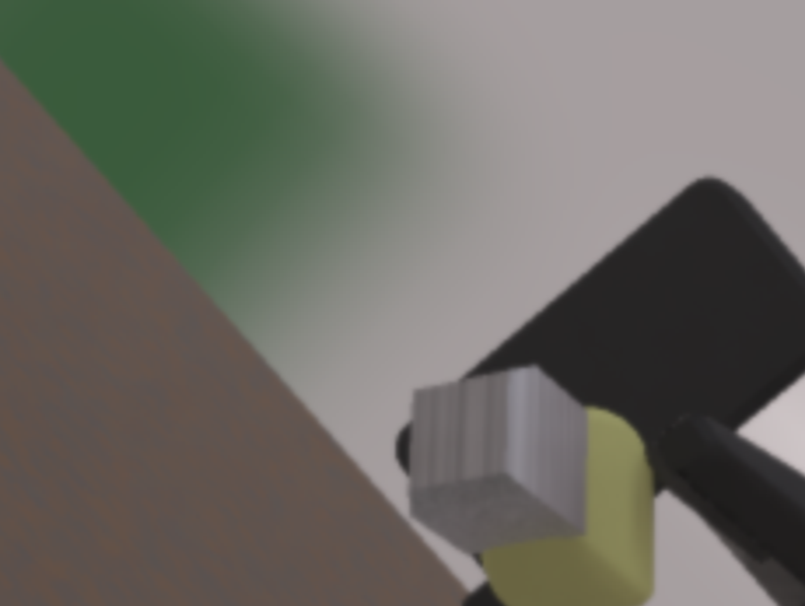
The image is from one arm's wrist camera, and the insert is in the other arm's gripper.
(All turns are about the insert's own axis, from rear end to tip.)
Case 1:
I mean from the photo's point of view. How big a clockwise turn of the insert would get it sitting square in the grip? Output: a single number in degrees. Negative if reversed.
-32
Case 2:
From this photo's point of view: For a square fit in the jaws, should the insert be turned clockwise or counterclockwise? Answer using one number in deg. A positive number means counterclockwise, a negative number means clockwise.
32
